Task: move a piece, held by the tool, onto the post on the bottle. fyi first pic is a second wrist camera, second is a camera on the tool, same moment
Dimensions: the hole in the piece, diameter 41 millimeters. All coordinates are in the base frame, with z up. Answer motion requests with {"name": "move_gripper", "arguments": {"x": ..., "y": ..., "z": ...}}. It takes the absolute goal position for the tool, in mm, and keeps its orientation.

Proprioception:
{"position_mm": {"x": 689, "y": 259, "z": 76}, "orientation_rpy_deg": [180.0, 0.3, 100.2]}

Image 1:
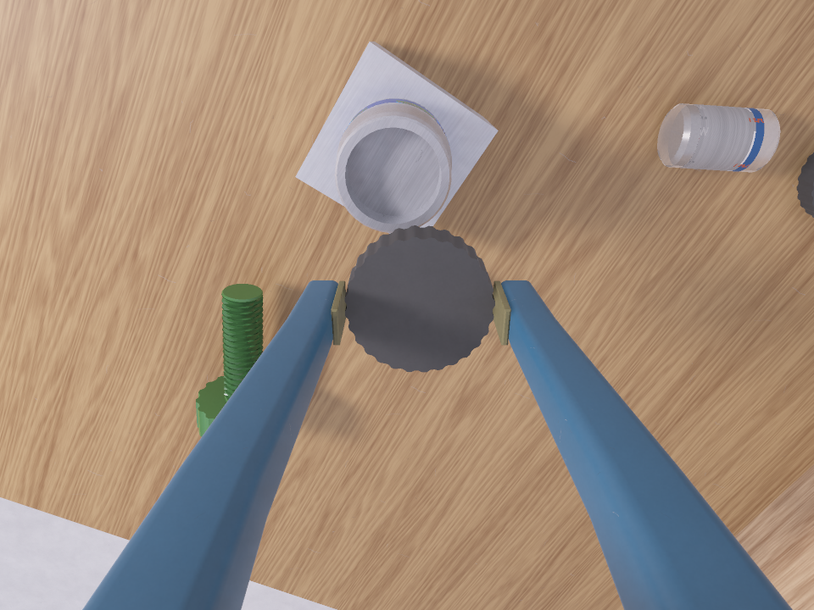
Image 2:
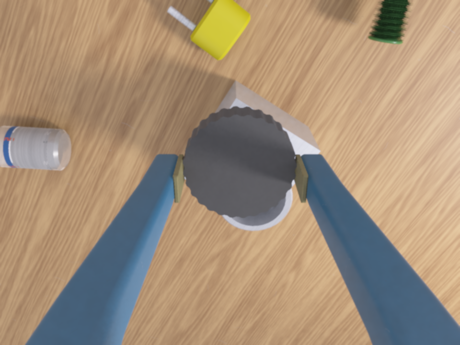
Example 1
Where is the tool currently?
{"x": 689, "y": 259, "z": 76}
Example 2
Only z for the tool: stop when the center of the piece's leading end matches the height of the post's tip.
{"name": "move_gripper", "arguments": {"x": 689, "y": 259, "z": 54}}
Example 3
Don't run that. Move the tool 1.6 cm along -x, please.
{"name": "move_gripper", "arguments": {"x": 673, "y": 259, "z": 76}}
